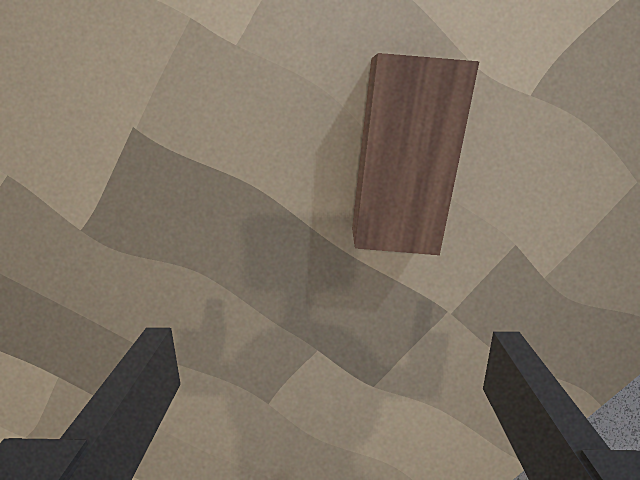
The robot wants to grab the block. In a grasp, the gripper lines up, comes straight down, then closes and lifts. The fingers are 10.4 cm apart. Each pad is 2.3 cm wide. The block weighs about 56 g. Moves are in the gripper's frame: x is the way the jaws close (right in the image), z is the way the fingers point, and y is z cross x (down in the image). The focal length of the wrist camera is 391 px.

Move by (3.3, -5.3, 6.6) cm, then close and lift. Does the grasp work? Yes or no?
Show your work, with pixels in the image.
Open fingertips: (288, 163) and (525, 163)
Their height above the table: 2.4 cm
Way in: clear.
The fingers overlap it by 0.4 cm from their tips.
Width at the pads: 4.1 cm
Once gripped, the pads press on it head-on.
Weight: about 56 g
Center of mass: (405, 157), 0.1 cm horizontally from the middle of where it's gripped
The pads can hold that.
Answer: Yes

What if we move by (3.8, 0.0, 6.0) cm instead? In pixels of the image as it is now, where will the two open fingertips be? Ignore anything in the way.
(301, 276) and (520, 278)

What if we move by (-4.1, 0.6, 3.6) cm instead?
(115, 311) and (356, 314)

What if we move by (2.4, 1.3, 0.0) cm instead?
(248, 386) and (551, 391)
